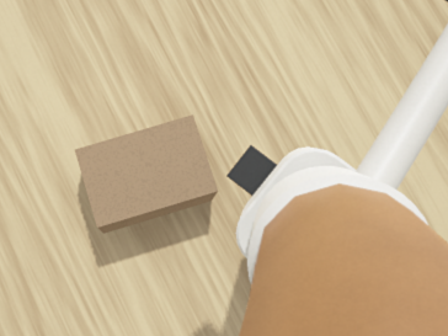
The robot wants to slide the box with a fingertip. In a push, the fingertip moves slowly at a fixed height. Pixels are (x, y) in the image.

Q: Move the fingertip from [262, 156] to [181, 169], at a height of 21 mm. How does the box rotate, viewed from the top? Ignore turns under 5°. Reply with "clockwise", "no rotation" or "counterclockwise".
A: no rotation
